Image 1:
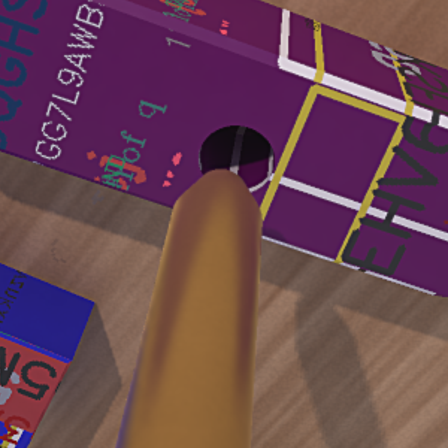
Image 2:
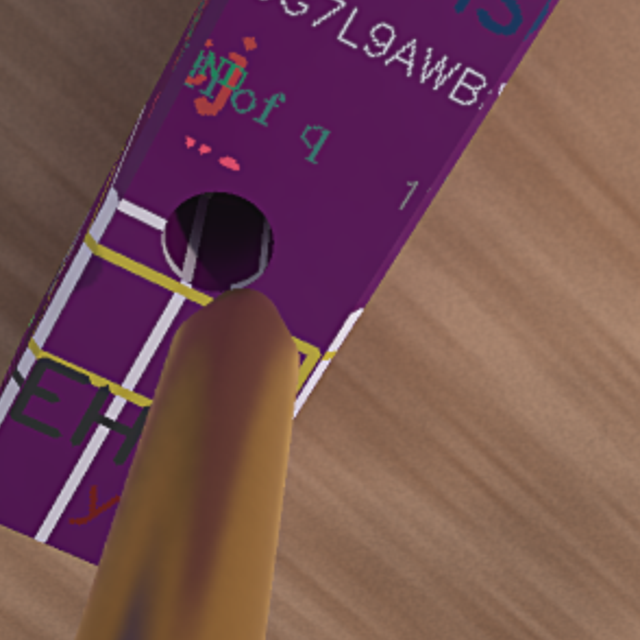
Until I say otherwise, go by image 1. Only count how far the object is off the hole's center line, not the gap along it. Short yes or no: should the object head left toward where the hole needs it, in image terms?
No
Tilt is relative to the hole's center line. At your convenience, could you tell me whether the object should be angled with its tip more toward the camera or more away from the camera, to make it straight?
Away
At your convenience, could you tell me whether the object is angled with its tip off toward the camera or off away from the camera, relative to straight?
Toward
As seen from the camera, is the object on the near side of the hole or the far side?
near
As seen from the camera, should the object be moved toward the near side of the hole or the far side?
far
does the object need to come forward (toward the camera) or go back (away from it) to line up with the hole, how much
back, 3.5 mm
